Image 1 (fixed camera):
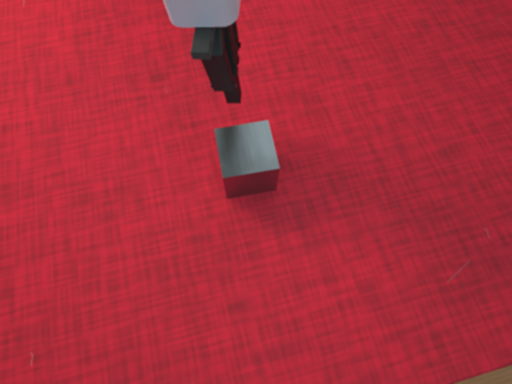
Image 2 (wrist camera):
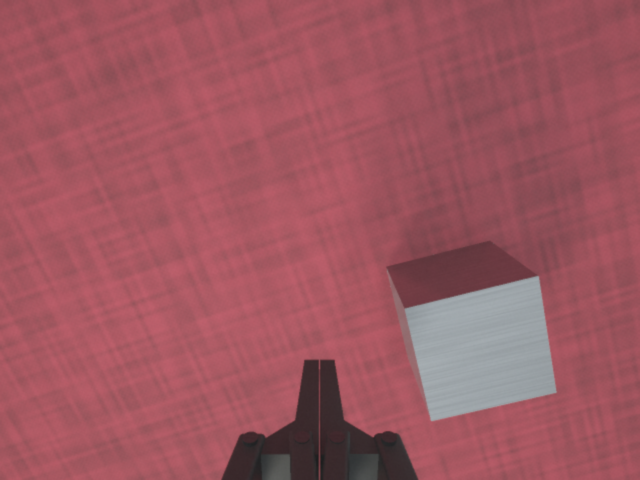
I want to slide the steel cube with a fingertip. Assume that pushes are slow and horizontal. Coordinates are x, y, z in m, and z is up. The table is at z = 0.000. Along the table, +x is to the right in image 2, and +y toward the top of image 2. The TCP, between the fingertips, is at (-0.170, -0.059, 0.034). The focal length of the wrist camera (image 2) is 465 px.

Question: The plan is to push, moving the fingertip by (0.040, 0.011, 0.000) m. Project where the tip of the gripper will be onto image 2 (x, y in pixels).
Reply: (426, 347)

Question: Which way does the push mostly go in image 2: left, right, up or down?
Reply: right

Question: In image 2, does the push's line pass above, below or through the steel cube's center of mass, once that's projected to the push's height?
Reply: Through it

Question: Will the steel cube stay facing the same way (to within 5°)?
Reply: Yes
